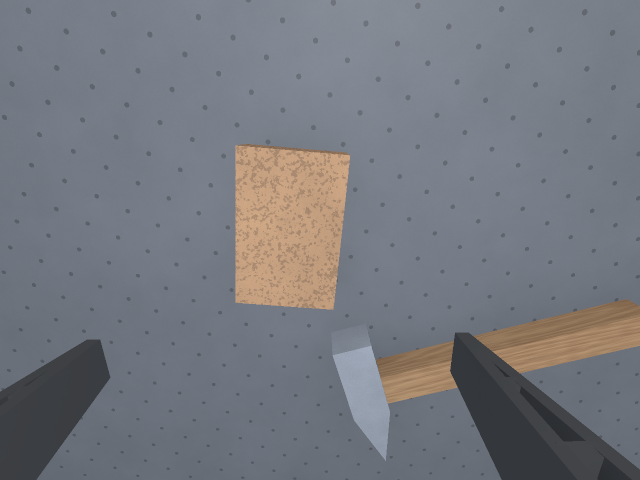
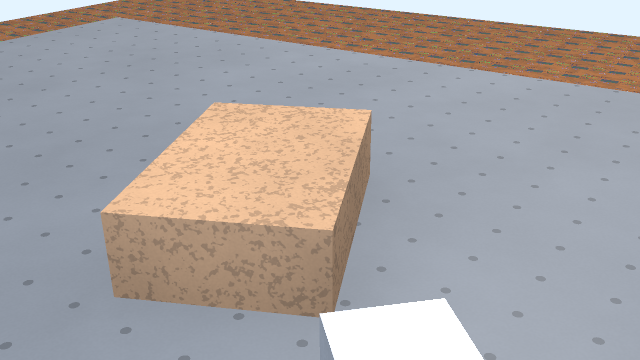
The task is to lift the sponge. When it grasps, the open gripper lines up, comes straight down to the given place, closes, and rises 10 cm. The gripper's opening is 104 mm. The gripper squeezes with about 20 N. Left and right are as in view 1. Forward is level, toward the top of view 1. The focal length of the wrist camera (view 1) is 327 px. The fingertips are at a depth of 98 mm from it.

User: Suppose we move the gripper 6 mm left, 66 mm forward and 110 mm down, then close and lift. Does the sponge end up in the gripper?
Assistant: No.

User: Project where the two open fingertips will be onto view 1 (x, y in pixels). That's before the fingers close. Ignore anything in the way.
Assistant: [192, 128] and [379, 124]

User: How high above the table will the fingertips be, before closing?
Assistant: 17 mm

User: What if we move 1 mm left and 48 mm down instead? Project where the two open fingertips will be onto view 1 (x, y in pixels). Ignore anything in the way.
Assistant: [172, 286] and [408, 282]

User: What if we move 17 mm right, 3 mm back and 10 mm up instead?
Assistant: [148, 391] and [528, 384]

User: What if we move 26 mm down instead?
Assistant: [148, 313] and [425, 307]

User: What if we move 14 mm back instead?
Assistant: [114, 397] and [446, 391]

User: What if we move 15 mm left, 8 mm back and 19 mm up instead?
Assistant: [4, 435] and [420, 427]
